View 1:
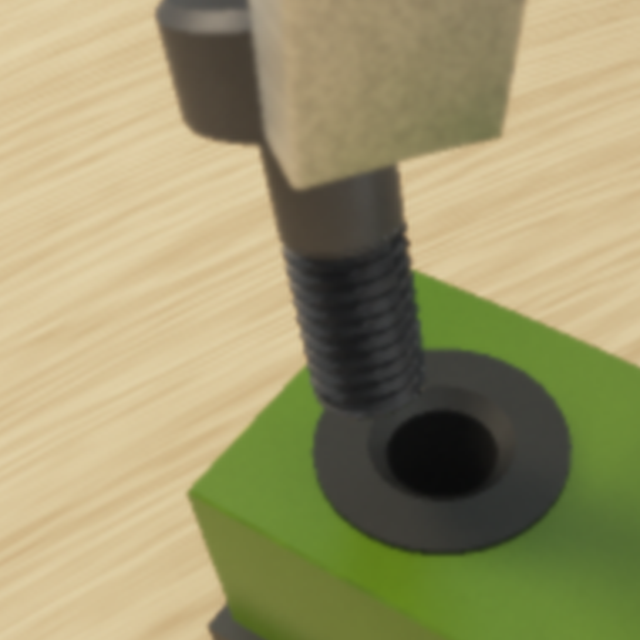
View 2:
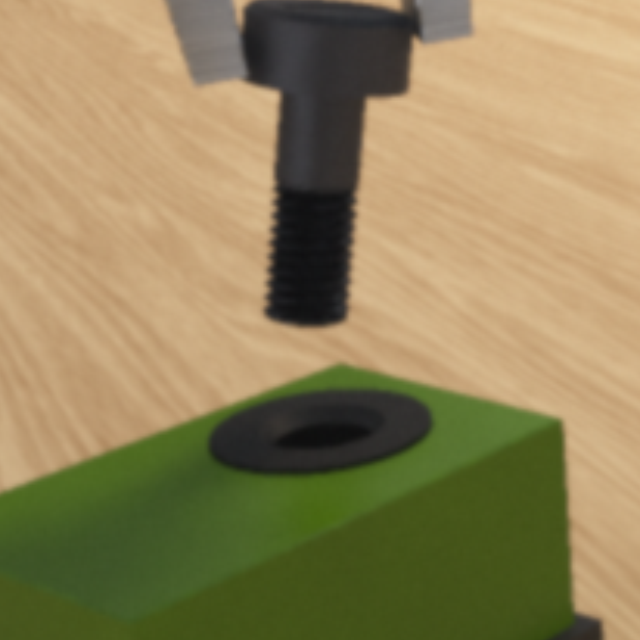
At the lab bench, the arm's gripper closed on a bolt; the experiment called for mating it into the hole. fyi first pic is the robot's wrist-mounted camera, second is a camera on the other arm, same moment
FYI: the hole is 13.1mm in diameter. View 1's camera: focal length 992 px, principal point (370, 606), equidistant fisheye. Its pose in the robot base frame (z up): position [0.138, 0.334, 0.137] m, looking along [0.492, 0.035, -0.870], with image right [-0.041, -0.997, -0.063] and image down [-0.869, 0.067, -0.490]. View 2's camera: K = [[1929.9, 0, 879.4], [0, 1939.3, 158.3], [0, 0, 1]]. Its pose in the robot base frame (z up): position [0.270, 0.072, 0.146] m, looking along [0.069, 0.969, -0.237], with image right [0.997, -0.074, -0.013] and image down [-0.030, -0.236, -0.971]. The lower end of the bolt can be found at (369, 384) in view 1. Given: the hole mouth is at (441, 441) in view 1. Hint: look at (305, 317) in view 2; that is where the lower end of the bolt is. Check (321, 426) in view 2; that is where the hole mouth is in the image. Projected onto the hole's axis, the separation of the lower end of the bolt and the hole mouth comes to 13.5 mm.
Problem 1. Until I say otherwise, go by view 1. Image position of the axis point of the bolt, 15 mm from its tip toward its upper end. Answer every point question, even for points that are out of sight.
(348, 262)

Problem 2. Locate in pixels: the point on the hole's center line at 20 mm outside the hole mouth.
(440, 315)

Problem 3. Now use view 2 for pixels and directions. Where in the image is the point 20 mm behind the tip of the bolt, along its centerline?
(316, 177)

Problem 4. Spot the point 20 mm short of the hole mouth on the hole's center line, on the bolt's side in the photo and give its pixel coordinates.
(309, 287)

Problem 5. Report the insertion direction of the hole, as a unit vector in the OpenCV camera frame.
[0.01, 0.97, 0.24]

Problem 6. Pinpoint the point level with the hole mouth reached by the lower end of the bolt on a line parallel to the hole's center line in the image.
(313, 407)

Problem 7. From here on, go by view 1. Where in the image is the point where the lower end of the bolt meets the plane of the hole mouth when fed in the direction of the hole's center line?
(377, 463)

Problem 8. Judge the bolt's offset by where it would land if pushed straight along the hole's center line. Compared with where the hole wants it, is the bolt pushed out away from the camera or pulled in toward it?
Pulled in

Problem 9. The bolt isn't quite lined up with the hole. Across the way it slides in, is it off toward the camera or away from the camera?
toward

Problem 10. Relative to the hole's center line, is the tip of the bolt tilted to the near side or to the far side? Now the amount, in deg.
8.2° to the near side

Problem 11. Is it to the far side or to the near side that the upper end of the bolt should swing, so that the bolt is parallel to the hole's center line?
near side

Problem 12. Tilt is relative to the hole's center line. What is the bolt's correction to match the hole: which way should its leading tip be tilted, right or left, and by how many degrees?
Left, 3.8 degrees

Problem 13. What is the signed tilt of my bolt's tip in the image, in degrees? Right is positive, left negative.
3.8°

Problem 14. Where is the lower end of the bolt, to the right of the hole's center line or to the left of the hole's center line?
left

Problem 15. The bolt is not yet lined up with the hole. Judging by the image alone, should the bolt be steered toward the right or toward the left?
Toward the right

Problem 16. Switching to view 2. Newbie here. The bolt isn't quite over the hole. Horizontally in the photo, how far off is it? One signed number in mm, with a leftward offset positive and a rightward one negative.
+1 mm

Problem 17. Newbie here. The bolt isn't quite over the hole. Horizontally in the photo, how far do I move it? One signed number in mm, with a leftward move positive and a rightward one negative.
-1 mm
